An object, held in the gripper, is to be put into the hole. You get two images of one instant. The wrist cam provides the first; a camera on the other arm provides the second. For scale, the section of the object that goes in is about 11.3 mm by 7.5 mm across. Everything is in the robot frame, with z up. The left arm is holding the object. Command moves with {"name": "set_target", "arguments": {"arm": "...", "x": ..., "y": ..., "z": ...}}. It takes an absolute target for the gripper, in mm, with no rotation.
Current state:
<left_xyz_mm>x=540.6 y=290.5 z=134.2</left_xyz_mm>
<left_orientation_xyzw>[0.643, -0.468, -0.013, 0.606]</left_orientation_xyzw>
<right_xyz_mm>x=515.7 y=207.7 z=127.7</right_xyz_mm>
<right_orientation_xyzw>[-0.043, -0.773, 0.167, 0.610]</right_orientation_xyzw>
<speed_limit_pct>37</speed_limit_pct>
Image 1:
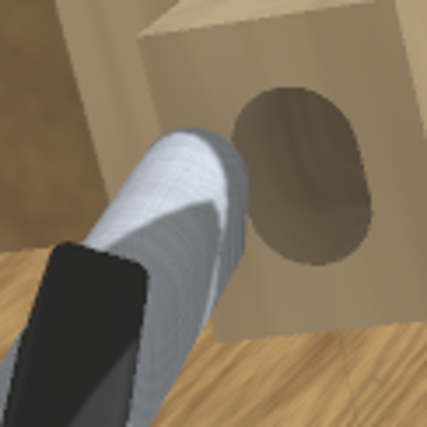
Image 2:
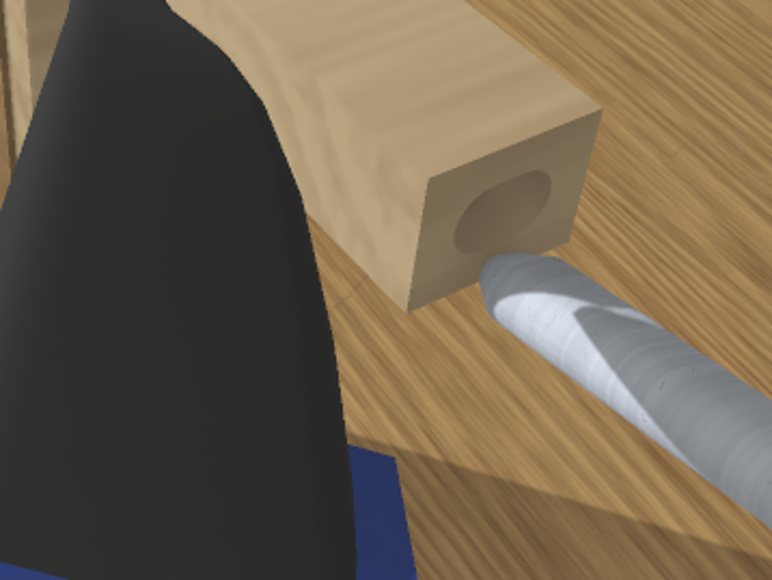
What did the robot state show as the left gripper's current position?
x=540.6 y=290.5 z=134.2
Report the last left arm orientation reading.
[0.643, -0.468, -0.013, 0.606]
